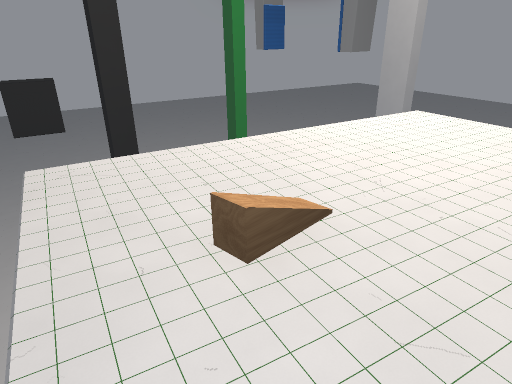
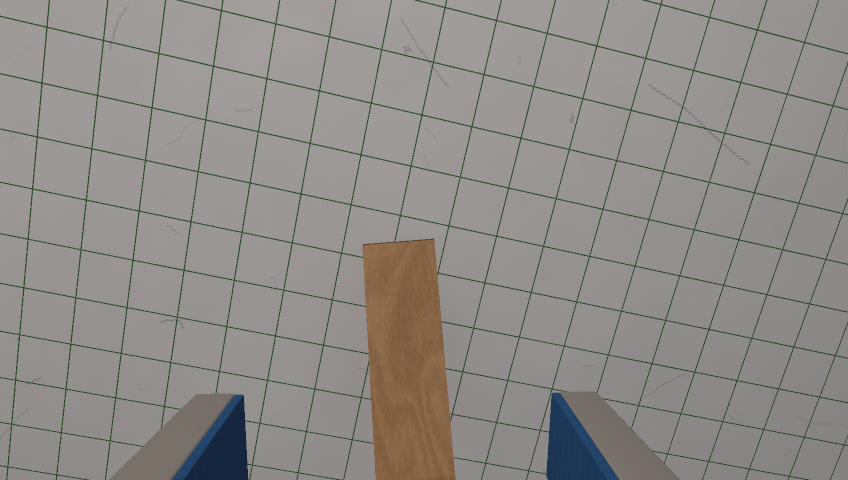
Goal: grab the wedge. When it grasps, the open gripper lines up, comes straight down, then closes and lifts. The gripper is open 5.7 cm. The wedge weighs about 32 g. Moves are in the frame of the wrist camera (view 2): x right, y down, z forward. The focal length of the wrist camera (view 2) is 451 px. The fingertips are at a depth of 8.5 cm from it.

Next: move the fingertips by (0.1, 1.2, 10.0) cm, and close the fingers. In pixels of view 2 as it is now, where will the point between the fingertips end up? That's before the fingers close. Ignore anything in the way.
(415, 359)

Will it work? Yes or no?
Yes

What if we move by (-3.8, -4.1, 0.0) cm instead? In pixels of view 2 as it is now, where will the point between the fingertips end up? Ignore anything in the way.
(201, 218)

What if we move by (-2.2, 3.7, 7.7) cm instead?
(349, 445)

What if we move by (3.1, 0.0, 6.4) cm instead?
(502, 352)

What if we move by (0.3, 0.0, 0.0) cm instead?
(413, 435)

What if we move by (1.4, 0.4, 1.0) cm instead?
(470, 435)

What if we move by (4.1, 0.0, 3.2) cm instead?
(565, 382)

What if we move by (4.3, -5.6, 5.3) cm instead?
(548, 177)
